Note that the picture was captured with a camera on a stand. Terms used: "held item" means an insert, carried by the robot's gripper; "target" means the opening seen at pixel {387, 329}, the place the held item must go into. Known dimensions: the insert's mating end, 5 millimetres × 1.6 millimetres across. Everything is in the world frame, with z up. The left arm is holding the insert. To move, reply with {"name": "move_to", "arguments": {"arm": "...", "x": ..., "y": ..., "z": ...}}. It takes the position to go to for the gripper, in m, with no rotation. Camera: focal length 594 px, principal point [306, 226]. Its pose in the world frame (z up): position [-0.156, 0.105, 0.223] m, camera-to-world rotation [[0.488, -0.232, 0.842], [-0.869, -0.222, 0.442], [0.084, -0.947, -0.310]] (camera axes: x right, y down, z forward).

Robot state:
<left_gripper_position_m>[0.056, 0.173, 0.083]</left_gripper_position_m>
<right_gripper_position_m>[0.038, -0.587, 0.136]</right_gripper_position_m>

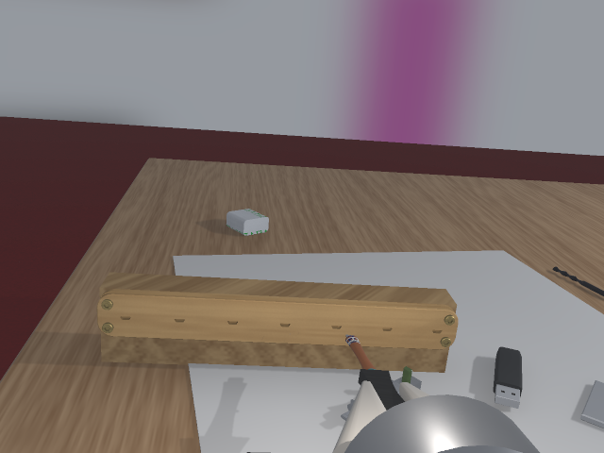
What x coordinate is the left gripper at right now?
0.056
